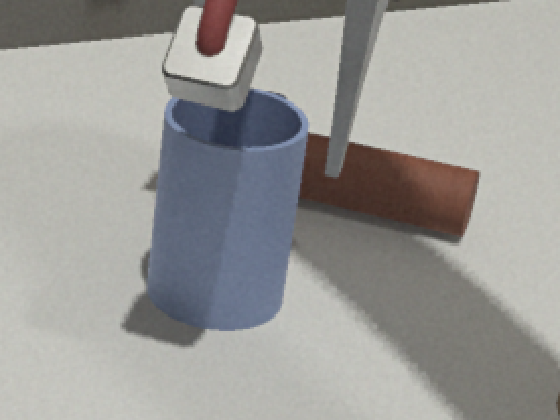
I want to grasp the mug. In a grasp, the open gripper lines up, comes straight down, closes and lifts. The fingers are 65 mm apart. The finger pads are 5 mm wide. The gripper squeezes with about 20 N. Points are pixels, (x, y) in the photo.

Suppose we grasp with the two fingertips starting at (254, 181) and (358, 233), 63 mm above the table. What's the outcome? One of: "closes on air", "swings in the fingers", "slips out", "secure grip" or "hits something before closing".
secure grip
